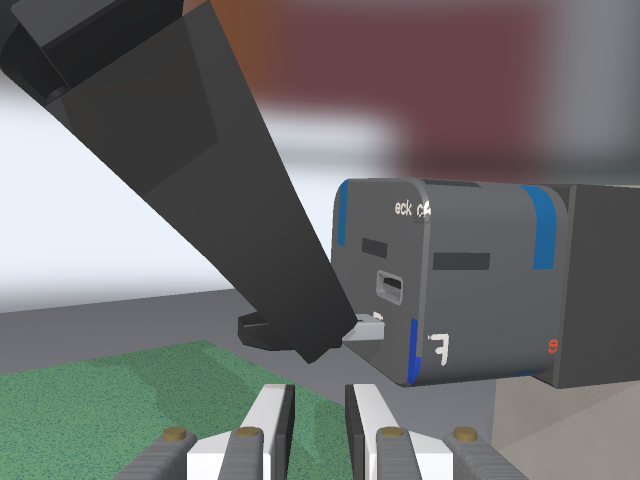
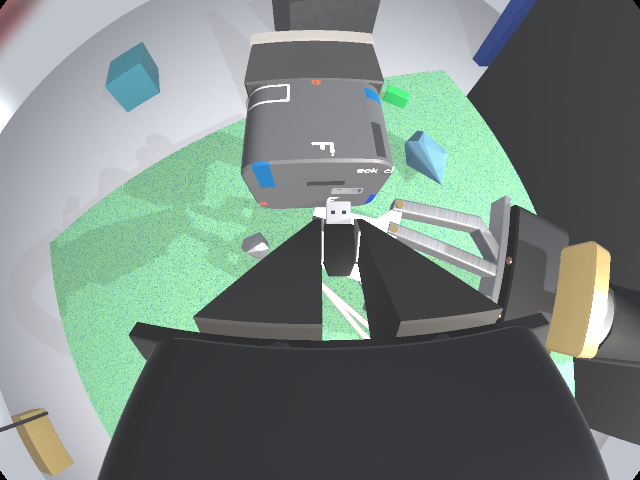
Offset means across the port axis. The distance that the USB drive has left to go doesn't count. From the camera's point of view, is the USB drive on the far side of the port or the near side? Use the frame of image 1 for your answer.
The far side
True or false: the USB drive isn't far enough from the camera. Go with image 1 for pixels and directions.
False
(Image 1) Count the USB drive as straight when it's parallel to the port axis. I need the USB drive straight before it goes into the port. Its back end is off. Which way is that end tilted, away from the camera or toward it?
Away from the camera.
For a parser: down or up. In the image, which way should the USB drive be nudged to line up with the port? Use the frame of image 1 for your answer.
up
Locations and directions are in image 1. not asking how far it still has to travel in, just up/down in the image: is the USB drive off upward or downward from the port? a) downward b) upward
a
